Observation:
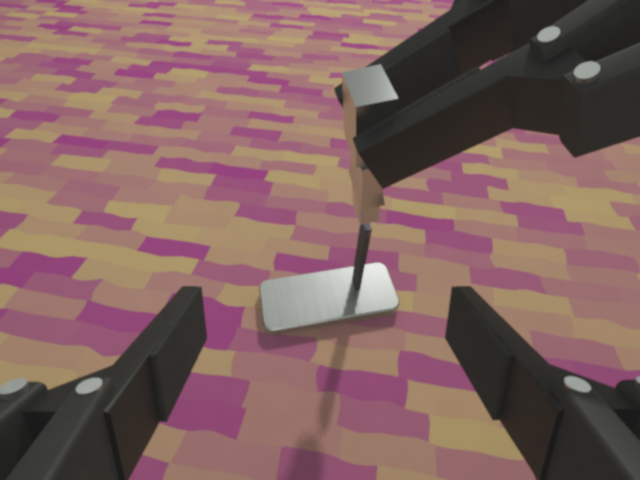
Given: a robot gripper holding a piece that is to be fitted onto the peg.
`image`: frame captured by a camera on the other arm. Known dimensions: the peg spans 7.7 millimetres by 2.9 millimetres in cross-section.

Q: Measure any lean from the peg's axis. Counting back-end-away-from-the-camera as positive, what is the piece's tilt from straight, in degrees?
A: -8 degrees
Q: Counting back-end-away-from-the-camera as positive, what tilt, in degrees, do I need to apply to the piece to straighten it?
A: 8 degrees
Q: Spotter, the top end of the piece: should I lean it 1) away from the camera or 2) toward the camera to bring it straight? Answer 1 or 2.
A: 1
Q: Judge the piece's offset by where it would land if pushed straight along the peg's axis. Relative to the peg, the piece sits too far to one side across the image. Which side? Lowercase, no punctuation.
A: left
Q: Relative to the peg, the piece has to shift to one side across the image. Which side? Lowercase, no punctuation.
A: right
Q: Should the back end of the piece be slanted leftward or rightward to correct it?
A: It should be slanted rightward.
